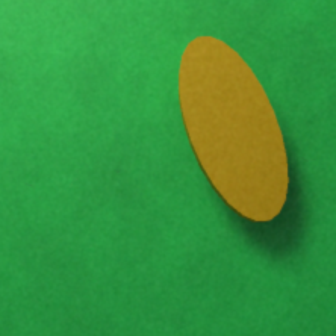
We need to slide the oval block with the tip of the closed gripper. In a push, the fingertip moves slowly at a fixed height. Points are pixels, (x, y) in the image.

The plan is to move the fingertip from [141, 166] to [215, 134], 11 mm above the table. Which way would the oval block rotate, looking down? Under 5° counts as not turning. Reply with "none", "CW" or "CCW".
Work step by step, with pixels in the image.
In the image, it goes mostly right.
The center of mass is at [231, 128].
The push's line passes through the center of mass.
Pushing right, through the center of mass, slides it with almost no turn.
Answer: none
